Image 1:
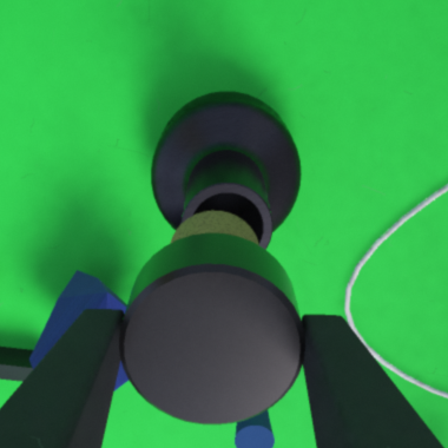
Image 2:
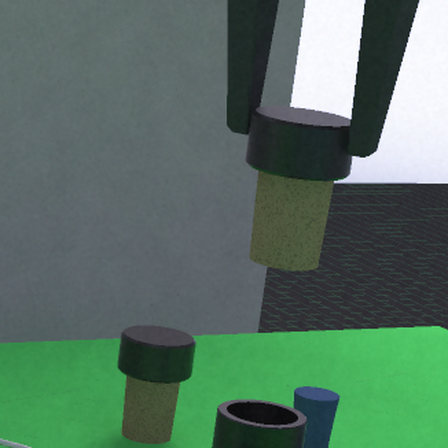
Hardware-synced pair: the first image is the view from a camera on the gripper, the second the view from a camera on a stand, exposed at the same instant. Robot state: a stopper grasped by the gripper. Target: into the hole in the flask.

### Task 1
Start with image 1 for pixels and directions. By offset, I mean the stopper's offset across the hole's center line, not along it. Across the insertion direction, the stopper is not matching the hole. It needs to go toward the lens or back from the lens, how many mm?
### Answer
Back from the lens, 12.0 mm.
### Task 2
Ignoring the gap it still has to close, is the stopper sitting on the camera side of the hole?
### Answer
Yes
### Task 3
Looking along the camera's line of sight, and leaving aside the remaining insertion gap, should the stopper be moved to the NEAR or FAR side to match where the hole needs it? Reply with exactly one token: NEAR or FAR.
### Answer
FAR
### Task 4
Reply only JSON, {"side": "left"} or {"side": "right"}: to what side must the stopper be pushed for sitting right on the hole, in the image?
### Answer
{"side": "right"}
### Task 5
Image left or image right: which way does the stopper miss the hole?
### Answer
Image left
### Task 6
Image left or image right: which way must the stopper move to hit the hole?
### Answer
Image right
